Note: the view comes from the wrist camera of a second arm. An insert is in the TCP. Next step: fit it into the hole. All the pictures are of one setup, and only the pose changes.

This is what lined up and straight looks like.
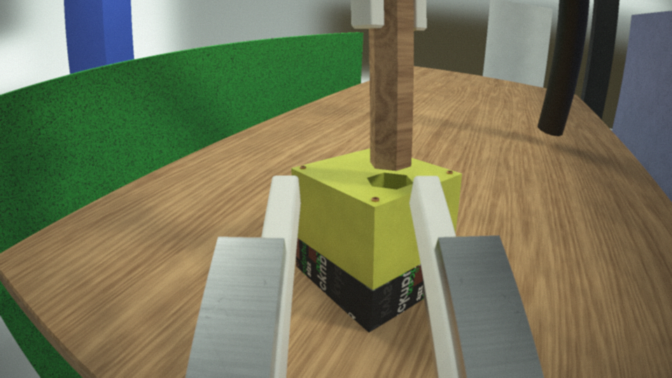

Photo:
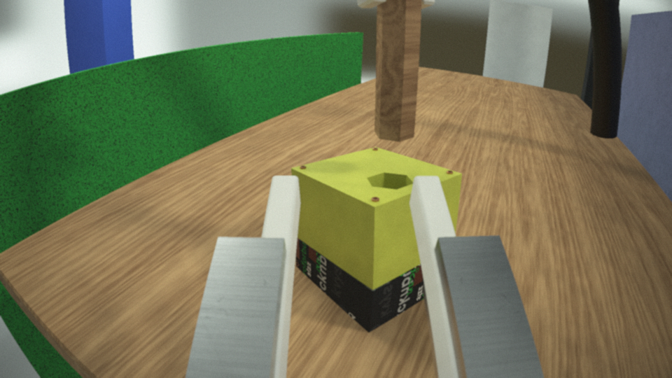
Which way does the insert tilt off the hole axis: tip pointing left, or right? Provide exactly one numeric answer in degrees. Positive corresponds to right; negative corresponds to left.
-2

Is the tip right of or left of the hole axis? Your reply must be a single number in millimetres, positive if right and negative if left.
+1.7

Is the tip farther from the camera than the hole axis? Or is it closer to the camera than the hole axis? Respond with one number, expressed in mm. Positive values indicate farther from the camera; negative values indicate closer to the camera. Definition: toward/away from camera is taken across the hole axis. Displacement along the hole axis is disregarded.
+14.9

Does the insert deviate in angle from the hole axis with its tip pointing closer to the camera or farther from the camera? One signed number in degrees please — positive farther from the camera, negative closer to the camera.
+8
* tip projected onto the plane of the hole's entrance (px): (393, 171)

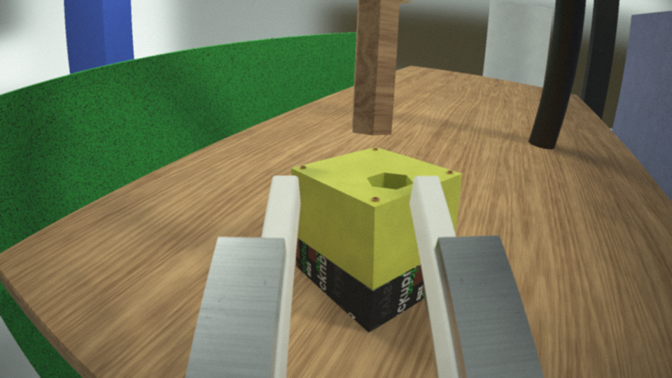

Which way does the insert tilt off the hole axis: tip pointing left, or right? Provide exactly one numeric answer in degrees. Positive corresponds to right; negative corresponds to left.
-4

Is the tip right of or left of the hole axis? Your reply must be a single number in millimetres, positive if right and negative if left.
-10.9

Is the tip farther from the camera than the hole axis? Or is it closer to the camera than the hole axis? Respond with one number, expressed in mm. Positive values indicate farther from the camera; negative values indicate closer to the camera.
+1.0

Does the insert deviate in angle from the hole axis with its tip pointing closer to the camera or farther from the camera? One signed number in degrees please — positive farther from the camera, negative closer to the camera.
-4
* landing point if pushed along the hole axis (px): (370, 179)

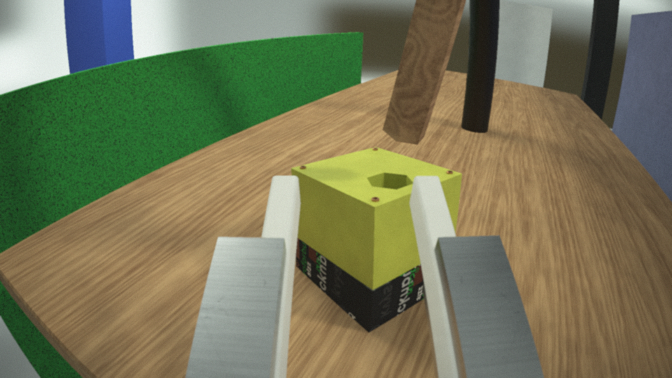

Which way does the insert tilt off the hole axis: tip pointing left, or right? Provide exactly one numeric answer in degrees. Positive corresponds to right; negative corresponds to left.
-14

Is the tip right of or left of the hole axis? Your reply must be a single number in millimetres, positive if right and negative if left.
+7.0

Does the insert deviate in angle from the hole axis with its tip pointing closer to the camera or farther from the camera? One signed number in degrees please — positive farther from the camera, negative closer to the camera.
+13
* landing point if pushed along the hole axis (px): (402, 180)

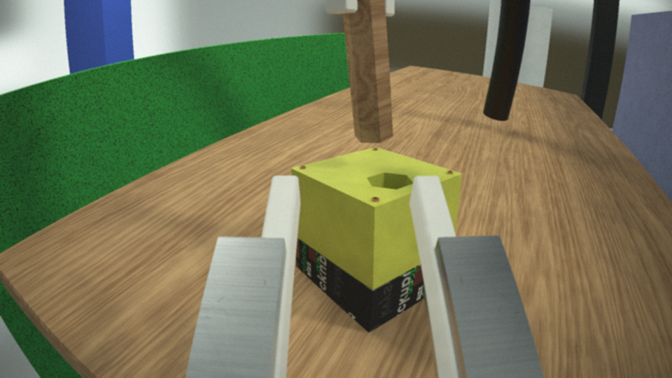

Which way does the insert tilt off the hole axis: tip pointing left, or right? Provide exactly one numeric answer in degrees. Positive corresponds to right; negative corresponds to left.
+3

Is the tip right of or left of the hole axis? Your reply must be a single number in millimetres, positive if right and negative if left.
-10.0

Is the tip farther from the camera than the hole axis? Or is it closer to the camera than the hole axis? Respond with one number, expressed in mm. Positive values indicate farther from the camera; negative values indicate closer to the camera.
+25.1

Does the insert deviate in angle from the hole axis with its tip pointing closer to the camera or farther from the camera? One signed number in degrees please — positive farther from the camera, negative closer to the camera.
+9
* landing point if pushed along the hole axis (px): (373, 166)

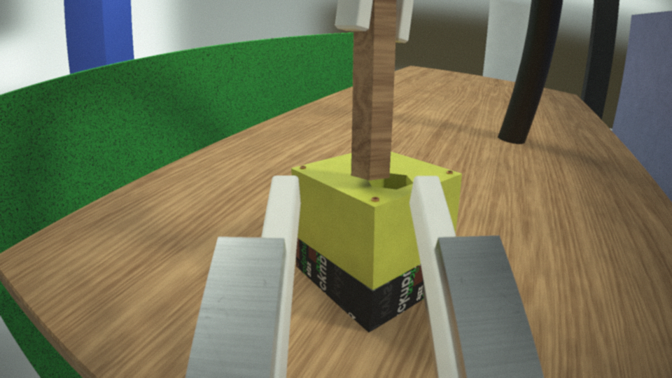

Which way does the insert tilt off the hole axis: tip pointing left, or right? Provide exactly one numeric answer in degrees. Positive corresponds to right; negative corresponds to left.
-2

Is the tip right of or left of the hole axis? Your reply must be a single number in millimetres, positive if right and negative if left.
-10.9

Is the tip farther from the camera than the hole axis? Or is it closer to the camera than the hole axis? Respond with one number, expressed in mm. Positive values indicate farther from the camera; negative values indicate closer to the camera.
-4.8

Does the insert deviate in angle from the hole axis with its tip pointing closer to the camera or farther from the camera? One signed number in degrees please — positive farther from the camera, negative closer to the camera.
-1
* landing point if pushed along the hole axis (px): (370, 183)

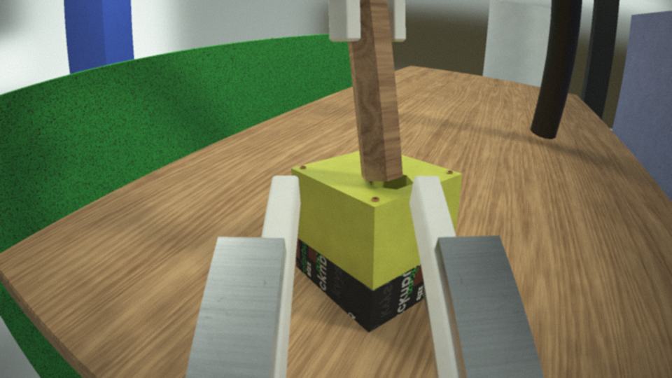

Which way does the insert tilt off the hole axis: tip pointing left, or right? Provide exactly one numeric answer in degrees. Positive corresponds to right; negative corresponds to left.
+5

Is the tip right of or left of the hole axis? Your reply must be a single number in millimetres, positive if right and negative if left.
-4.6

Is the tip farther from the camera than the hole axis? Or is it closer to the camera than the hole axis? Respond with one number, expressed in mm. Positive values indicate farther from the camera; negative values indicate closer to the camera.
-4.3

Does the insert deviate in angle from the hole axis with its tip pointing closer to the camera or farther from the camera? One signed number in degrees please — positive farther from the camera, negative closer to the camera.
-6
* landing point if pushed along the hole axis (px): (381, 183)

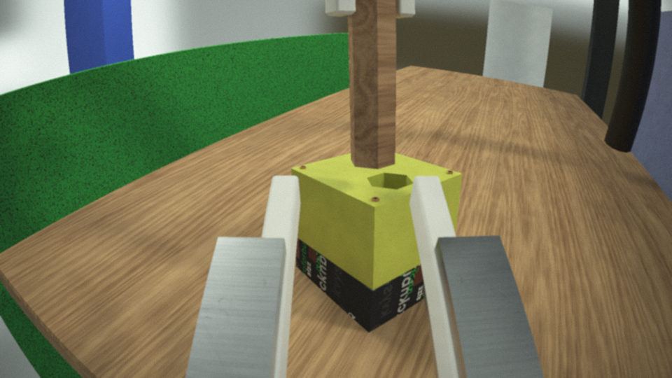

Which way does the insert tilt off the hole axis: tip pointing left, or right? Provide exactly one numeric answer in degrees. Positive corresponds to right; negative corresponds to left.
0

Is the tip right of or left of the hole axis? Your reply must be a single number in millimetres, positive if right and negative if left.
-9.7

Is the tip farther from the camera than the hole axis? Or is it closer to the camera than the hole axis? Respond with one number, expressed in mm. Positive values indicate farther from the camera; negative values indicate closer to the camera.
-14.9

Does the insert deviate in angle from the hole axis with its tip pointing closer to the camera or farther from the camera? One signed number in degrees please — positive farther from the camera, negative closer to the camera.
0
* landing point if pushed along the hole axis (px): (372, 190)
